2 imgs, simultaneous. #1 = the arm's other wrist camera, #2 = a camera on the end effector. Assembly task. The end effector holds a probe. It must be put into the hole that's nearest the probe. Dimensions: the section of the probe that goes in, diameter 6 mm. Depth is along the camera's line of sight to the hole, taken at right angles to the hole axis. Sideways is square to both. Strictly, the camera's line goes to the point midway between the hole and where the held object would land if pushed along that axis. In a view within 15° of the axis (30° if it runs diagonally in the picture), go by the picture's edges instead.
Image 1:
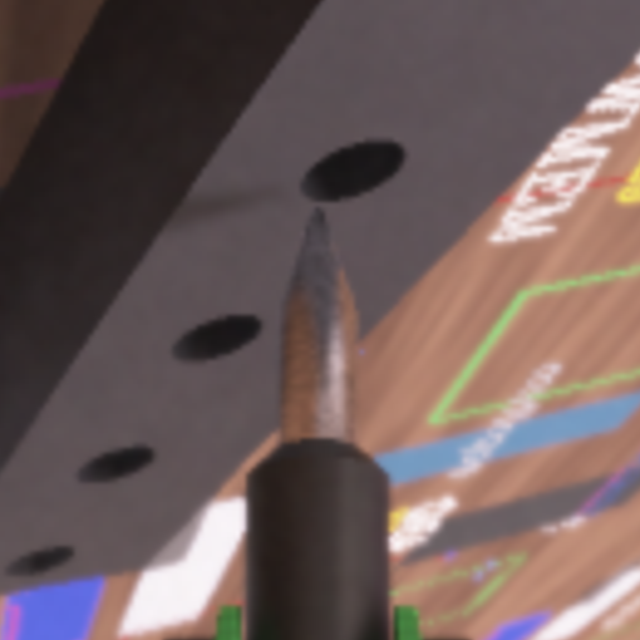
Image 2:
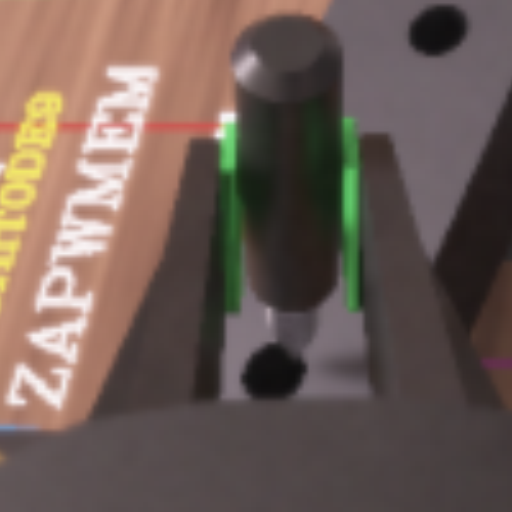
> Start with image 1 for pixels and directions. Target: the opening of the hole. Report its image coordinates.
(353, 171)

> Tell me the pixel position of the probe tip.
(317, 210)

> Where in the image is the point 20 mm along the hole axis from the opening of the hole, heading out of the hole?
(444, 396)

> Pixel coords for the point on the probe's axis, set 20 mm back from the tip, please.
(317, 453)

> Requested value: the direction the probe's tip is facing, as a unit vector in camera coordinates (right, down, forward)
[0.00, -0.96, 0.27]

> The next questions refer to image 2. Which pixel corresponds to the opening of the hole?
(273, 373)

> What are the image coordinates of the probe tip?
(295, 358)

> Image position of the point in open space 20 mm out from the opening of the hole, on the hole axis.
(214, 305)

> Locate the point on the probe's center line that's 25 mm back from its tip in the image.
(292, 258)

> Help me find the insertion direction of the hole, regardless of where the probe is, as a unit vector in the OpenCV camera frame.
[0.39, 0.54, 0.74]

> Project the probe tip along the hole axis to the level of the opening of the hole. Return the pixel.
(300, 364)

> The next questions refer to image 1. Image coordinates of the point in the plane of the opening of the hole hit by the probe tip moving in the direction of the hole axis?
(309, 188)

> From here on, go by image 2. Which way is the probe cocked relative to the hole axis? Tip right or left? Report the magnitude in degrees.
left, 16 degrees

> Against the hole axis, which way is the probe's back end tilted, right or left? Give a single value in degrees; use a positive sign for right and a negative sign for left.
16

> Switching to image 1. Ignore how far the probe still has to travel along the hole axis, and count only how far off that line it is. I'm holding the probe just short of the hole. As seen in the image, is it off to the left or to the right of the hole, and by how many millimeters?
To the left, 4 mm

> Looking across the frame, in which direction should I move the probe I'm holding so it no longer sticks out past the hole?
To the right.

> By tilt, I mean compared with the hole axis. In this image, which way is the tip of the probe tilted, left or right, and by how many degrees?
Right, 19 degrees

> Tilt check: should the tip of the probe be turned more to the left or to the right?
left
